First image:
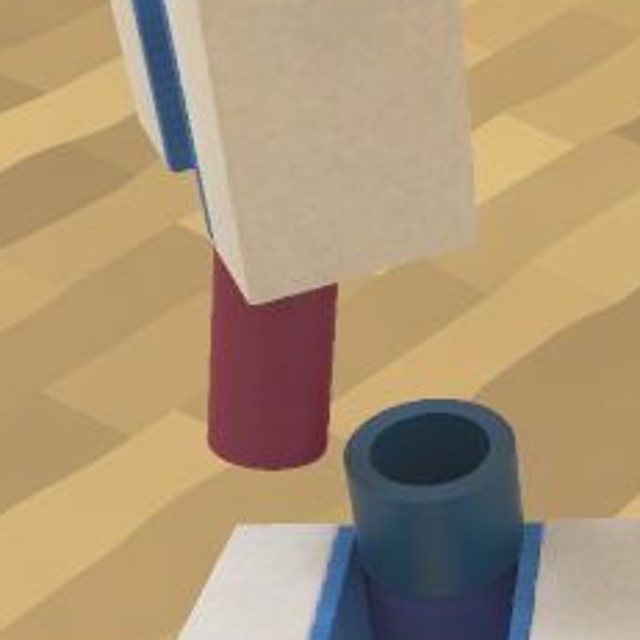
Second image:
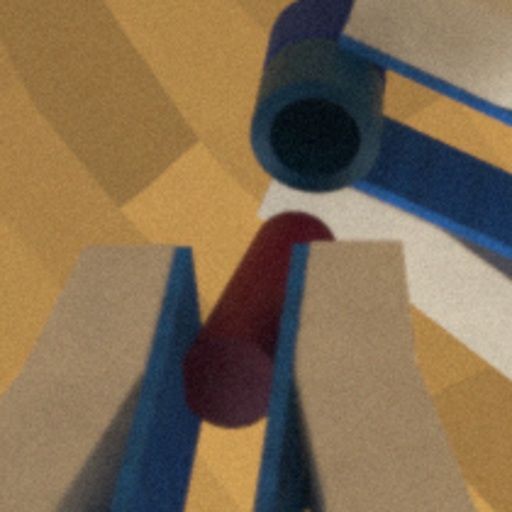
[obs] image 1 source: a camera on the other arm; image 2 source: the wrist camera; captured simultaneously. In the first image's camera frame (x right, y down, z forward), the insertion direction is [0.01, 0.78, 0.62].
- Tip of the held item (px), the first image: (267, 441)
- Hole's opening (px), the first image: (429, 448)
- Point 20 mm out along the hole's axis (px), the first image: (402, 243)
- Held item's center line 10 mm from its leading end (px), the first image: (273, 330)
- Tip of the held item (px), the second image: (296, 250)
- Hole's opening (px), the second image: (315, 138)
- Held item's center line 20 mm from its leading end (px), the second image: (261, 319)
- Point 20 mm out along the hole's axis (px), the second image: (299, 236)
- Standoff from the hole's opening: 3.4 mm
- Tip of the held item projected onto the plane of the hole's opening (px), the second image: (298, 234)
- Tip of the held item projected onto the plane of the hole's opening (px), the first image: (274, 474)
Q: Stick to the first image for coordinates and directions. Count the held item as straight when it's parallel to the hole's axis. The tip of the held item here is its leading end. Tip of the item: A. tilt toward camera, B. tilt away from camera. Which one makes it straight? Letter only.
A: B
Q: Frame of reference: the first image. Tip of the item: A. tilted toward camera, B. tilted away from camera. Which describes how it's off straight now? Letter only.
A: A
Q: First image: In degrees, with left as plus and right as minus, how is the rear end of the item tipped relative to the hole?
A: -11°
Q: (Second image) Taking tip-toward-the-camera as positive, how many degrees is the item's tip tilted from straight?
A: -12 degrees
